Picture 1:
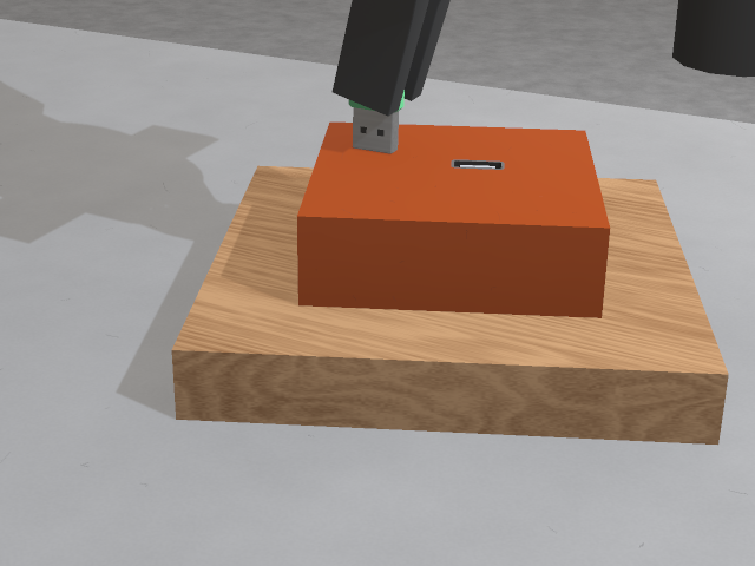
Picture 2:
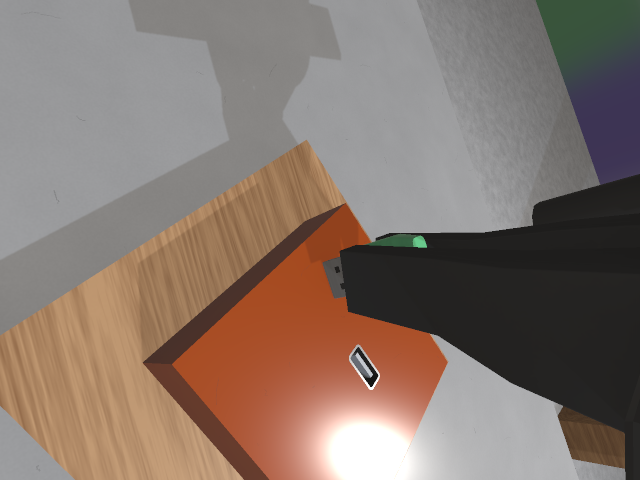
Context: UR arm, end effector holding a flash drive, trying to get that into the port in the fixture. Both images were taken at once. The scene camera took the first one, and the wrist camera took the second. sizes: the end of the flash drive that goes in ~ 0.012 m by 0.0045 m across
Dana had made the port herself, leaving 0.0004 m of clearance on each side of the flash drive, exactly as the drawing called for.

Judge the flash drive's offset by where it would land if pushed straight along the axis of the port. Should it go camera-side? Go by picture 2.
No.

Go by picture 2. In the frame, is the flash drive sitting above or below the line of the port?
Above

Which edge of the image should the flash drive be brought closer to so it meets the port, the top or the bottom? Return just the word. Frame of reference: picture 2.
bottom

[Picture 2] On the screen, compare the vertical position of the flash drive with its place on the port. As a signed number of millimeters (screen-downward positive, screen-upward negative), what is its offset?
-28.2 mm

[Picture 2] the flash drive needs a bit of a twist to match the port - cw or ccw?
ccw

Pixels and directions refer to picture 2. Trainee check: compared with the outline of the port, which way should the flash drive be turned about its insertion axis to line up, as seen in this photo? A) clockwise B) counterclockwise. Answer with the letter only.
B

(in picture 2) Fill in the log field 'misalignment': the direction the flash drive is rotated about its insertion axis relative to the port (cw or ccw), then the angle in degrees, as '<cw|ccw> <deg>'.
cw 21
